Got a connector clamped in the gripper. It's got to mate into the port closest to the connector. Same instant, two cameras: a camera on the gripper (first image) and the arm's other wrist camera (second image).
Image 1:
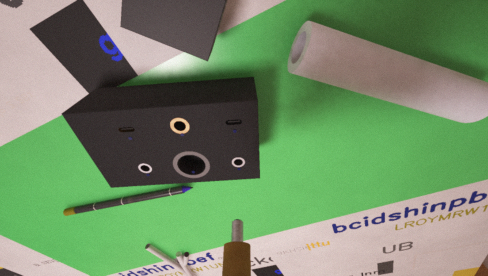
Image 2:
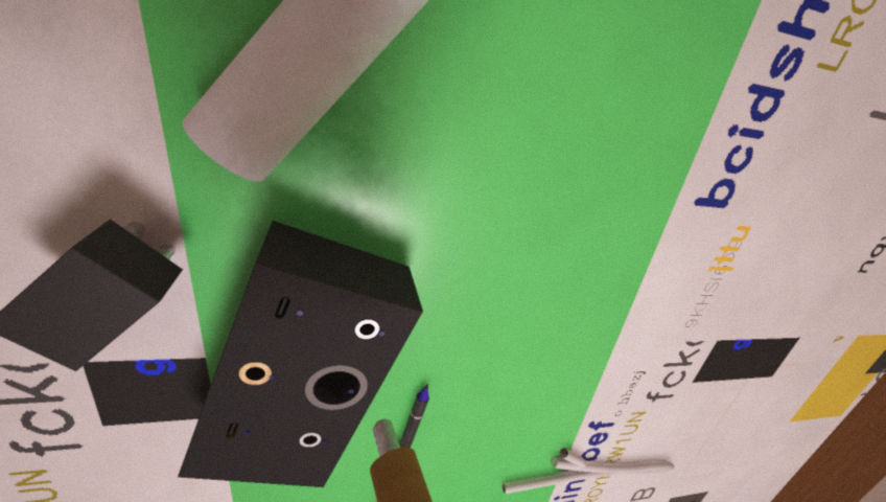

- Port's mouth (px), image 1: (238, 162)
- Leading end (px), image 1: (237, 220)
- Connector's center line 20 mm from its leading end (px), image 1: (236, 268)
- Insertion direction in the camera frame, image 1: [-0.02, -0.59, 0.81]
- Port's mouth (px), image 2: (367, 329)
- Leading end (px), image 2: (381, 423)
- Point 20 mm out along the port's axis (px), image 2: (371, 370)
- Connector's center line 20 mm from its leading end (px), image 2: (403, 499)
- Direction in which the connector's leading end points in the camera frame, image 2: [-0.38, -0.54, 0.75]
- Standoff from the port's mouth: 39 mm
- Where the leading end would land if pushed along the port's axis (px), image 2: (371, 331)
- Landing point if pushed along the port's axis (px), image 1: (237, 164)

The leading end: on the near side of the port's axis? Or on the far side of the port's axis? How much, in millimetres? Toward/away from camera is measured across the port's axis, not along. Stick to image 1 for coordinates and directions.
Far side, 2 mm

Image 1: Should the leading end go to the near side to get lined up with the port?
Yes

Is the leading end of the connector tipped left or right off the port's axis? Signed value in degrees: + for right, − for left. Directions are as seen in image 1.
1

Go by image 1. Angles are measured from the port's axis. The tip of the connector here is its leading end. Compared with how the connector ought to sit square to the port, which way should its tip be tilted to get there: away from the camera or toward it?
Away from the camera

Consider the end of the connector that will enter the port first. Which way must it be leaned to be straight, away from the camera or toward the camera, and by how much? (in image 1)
Away from the camera, 12°
